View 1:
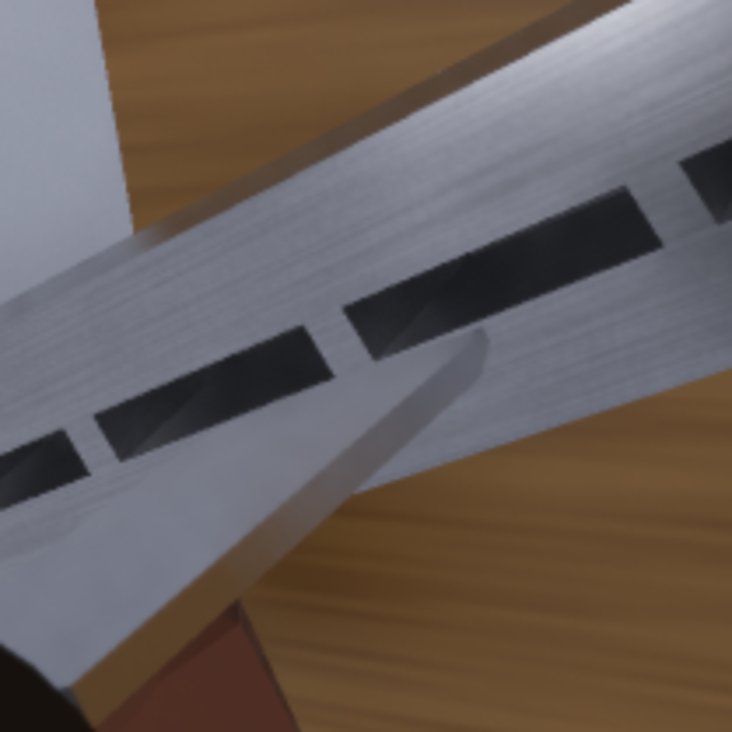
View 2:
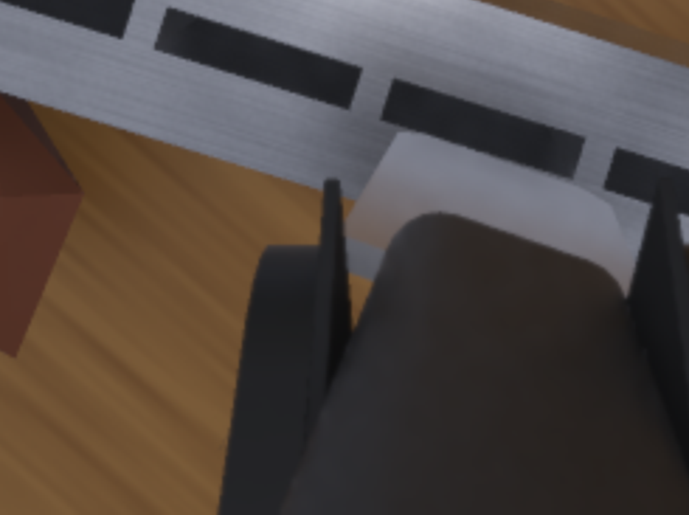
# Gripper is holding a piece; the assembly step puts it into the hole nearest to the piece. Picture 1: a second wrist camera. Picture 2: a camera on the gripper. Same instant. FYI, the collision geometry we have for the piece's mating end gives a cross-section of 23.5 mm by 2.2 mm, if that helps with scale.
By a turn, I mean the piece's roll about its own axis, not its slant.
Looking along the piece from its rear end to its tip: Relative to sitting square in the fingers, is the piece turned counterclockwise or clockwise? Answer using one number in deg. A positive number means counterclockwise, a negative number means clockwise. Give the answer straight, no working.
-18
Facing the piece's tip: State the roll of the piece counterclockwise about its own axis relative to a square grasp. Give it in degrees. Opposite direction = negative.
18
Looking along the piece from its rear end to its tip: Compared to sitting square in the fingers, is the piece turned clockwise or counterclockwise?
Clockwise
